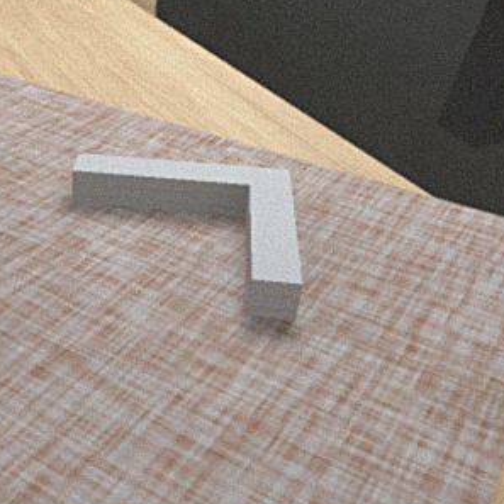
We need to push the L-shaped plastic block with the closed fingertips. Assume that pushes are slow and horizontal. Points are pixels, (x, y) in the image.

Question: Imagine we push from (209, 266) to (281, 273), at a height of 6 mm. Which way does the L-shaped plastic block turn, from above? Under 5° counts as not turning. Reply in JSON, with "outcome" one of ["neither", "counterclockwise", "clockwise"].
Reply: {"outcome": "counterclockwise"}
